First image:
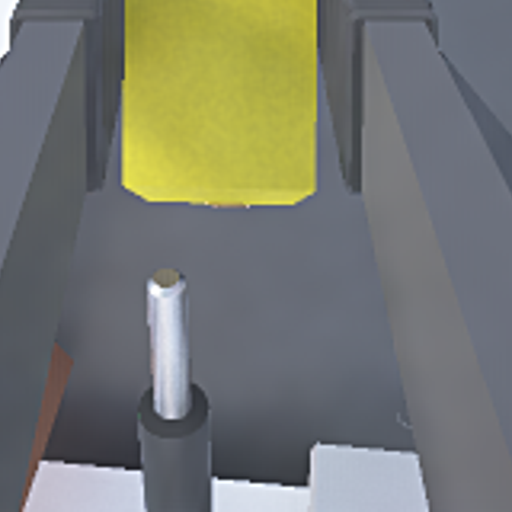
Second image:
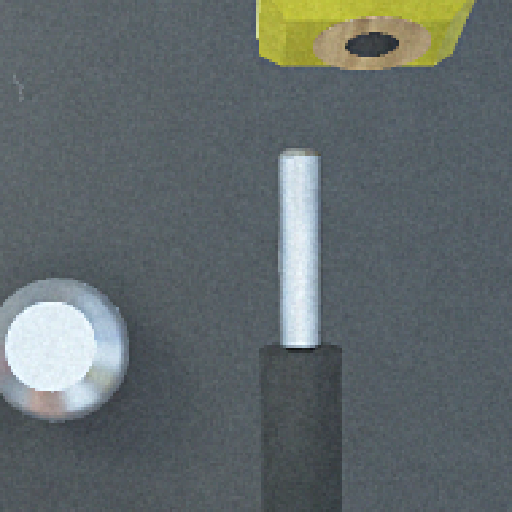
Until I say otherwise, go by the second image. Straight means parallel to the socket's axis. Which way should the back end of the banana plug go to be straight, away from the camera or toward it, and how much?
Toward the camera, 21 degrees.
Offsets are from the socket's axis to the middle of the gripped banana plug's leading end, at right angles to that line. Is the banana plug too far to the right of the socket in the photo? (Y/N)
N
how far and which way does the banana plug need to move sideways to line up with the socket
6.6 mm right
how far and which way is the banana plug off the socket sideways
6.6 mm left
